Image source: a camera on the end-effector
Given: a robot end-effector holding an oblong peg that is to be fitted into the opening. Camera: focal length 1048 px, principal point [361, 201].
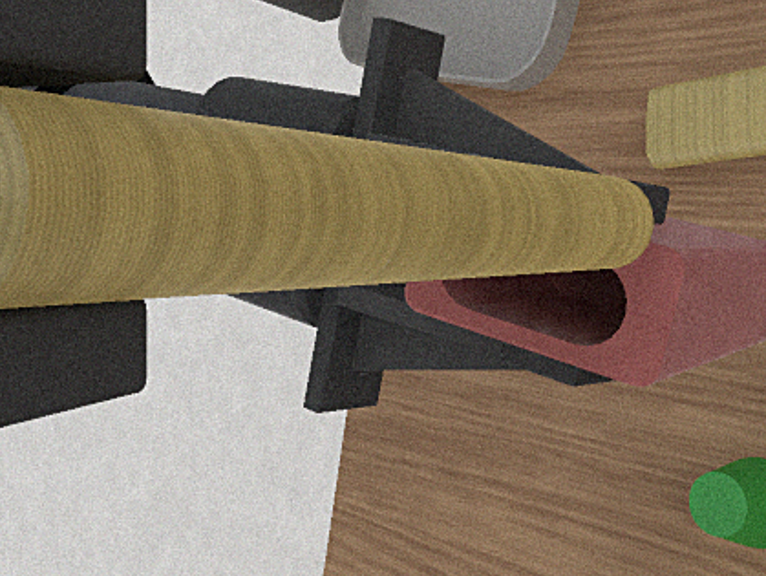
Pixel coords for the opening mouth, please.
[528, 284]
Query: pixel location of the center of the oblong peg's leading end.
[549, 215]
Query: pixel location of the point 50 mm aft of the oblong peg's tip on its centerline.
[405, 208]
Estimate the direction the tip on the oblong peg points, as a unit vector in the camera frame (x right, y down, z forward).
[0.55, 0.03, 0.84]
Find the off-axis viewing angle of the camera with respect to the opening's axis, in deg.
24°
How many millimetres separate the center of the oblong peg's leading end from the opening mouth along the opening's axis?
9.9 mm
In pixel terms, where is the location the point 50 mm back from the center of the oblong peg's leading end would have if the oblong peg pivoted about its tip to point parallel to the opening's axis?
[406, 209]
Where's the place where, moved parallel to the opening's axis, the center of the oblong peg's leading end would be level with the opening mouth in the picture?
[570, 216]
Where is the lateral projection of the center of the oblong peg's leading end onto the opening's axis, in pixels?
[506, 286]
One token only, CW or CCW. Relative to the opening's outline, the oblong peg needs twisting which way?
CW
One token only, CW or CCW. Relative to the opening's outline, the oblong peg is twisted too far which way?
CCW
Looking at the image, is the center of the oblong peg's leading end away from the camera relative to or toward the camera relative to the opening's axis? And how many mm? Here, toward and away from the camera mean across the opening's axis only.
toward, 8.8 mm
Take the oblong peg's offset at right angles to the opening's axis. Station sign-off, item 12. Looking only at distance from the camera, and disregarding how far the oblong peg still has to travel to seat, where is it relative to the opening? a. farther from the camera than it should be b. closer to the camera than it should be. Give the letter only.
b
